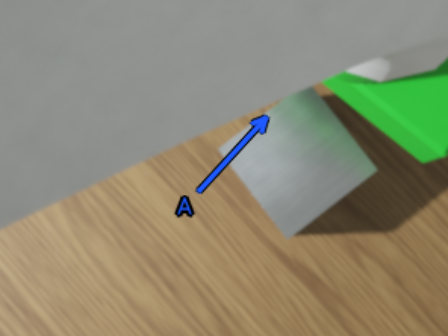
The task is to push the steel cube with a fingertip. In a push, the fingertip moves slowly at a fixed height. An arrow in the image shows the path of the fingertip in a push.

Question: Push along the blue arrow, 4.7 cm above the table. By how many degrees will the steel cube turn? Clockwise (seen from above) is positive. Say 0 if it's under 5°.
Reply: 38
